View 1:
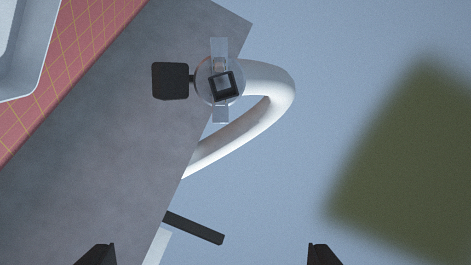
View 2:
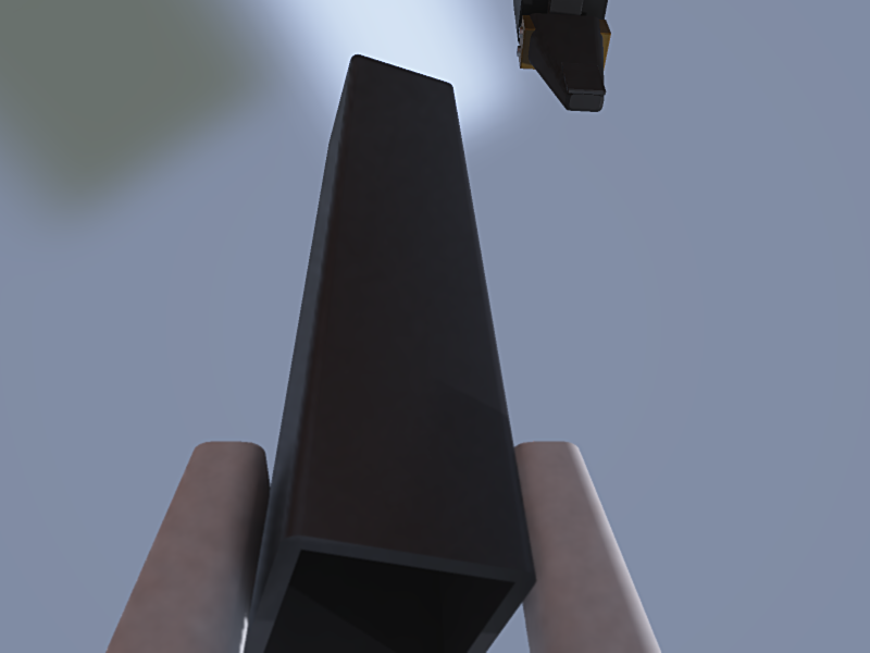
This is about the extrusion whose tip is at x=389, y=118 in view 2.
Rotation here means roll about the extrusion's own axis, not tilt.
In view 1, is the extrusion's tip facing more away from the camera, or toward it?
Toward

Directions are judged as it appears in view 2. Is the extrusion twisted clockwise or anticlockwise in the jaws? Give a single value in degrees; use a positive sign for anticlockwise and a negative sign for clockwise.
-16

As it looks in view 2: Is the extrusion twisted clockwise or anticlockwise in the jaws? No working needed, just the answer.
Clockwise

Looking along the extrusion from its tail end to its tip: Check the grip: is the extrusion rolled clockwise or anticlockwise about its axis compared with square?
Clockwise
